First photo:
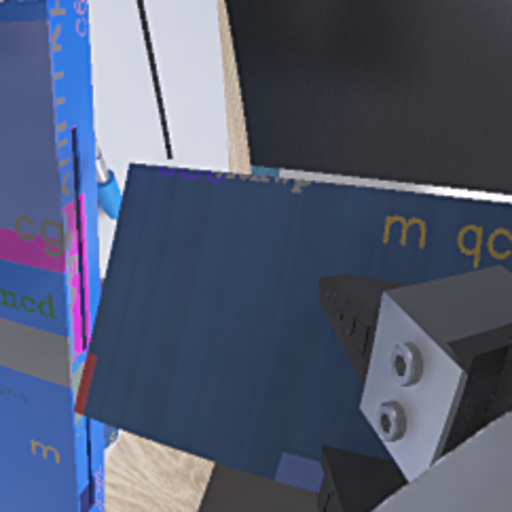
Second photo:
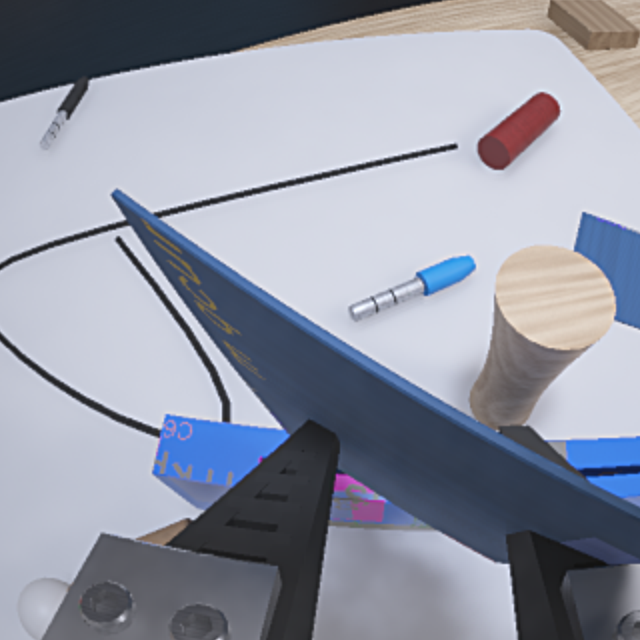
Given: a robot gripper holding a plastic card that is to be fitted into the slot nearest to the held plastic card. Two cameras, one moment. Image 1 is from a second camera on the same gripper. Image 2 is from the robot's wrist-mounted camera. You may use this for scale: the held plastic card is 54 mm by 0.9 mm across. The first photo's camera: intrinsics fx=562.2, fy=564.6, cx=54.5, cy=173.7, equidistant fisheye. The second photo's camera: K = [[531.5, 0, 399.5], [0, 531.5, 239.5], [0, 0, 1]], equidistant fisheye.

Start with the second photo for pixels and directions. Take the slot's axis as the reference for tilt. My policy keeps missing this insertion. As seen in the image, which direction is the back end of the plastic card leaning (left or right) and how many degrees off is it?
Left, 3 degrees
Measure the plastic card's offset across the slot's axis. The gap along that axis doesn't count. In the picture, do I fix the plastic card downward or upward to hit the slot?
Fix it upward in the picture.
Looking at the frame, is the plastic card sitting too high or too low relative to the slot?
Too low
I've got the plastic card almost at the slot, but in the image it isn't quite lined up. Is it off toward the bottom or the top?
bottom
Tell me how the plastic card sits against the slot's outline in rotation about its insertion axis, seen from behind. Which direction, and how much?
Clockwise, 31 degrees
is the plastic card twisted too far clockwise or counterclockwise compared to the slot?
clockwise
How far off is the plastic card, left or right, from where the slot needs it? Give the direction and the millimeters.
3.1 mm right
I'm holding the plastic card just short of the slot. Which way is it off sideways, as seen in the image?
Right.
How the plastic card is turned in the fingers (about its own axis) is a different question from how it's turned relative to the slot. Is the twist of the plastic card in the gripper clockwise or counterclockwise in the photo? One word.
clockwise
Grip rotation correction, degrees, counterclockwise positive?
+31°
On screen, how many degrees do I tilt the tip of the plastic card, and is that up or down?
7°, down
